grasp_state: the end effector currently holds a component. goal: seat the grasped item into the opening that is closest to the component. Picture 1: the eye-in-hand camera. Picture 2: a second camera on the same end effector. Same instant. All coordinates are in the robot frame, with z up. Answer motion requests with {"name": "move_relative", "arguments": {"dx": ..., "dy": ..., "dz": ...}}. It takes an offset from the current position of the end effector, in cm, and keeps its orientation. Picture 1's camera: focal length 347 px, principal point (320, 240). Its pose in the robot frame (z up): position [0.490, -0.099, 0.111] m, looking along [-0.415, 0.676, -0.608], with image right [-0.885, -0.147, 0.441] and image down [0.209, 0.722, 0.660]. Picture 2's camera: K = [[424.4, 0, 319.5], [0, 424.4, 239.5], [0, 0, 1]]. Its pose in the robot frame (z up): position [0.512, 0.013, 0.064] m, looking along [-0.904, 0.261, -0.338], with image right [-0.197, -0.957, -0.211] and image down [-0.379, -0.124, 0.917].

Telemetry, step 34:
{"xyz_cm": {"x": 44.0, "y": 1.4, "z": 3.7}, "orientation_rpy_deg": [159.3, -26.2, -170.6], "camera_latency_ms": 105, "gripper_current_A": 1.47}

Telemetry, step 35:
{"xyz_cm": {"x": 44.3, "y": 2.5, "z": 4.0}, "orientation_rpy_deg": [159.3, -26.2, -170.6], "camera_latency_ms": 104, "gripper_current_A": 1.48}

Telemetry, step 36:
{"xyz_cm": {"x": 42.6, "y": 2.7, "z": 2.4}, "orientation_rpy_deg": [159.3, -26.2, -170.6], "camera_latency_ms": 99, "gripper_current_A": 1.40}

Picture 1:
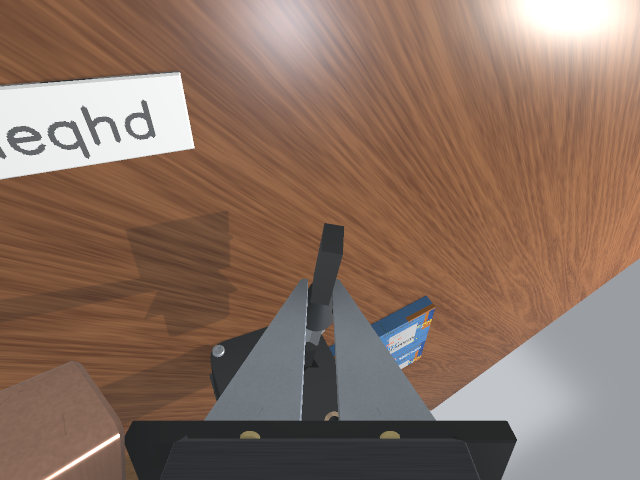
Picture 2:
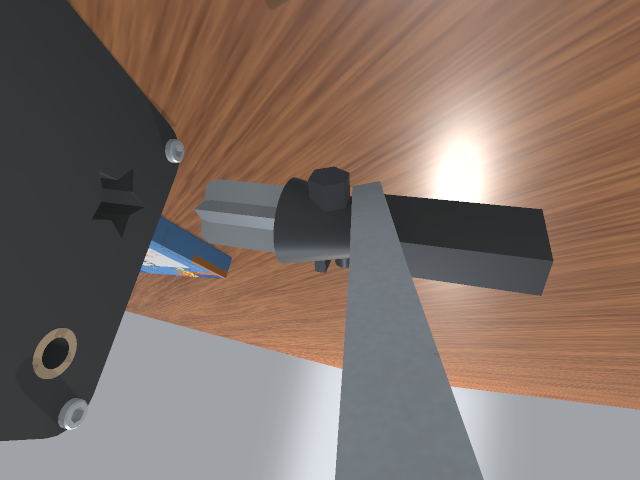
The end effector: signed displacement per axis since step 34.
{"x": -1.4, "y": 1.3, "z": -1.3}
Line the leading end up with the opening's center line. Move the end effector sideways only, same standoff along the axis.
{"name": "move_relative", "arguments": {"dx": 0.0, "dy": 0.0, "dz": 0.0}}
